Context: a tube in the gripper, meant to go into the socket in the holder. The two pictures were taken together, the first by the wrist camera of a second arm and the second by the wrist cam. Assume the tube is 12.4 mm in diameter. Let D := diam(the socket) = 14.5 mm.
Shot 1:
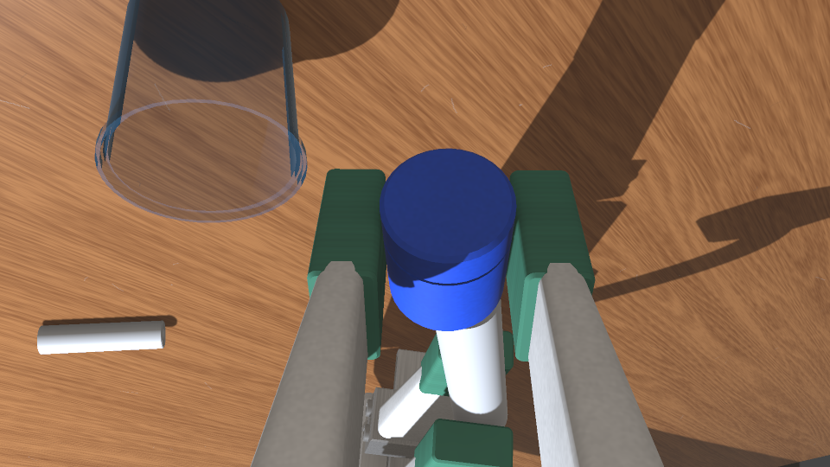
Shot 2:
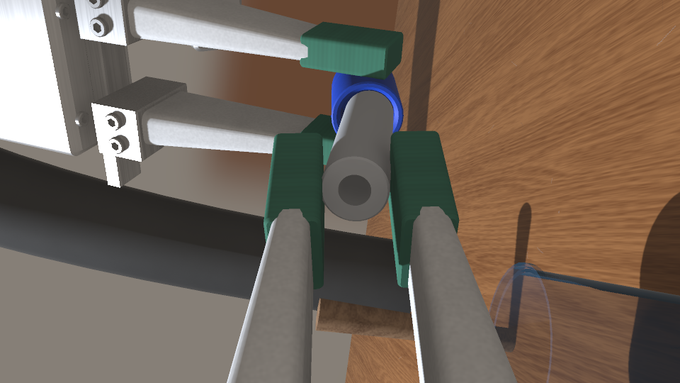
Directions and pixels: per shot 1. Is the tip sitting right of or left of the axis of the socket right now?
right
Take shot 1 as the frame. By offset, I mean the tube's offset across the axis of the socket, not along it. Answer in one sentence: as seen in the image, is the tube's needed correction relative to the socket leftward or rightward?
Its needed correction is leftward.
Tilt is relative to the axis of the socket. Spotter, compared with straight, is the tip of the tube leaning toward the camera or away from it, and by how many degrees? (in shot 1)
Away from the camera, 6°
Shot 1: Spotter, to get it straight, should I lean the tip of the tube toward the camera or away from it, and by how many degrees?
Toward the camera, 6°
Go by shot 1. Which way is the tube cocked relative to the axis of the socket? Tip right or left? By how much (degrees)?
left, 6°
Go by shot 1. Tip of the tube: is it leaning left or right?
Left.
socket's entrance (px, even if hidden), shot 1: (446,279)
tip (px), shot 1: (465,298)
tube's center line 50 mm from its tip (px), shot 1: (480,413)
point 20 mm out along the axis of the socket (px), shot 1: (445,327)
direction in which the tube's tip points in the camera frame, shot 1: [-0.12, -0.60, -0.79]
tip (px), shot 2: (369,114)
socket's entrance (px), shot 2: (367,117)
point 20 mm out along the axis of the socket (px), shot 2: (371,147)
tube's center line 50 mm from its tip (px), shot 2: (354,188)
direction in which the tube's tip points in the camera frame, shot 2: [0.09, -0.38, 0.92]
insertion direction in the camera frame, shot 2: [-0.01, -0.47, 0.88]
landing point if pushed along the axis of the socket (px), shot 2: (367,105)
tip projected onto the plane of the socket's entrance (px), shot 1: (466,279)
